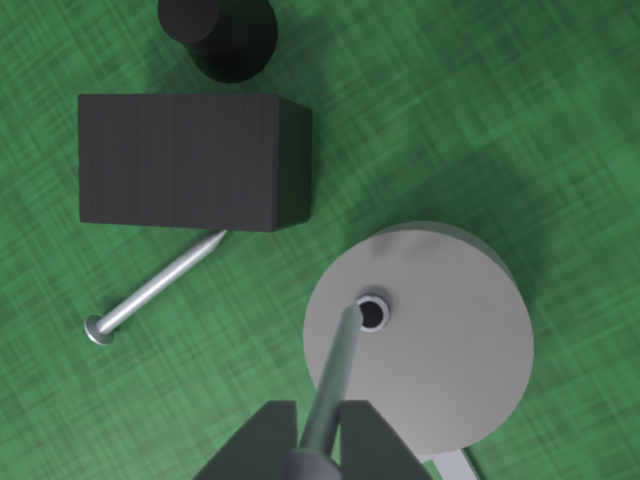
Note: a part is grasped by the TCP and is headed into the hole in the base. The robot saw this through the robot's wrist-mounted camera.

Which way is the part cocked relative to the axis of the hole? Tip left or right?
left
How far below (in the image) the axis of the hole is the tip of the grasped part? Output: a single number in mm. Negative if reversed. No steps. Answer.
-5.6
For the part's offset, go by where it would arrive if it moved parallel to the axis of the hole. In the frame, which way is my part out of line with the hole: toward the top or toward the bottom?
top
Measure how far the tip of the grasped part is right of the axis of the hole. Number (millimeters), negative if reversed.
-1.9
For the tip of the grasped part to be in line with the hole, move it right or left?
right
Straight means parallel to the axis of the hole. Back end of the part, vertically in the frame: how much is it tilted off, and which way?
14°, down
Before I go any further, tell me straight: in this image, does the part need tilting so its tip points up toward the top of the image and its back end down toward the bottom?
No
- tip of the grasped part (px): x=355, y=302
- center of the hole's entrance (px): x=369, y=314
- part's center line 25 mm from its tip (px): x=342, y=352
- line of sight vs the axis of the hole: 16 degrees
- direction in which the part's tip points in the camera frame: [0.16, -0.34, 0.93]
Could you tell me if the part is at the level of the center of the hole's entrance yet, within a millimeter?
no
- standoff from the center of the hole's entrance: 10.4 mm
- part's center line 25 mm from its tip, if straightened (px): x=334, y=326
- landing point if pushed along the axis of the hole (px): x=362, y=294
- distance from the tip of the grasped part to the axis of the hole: 5.9 mm
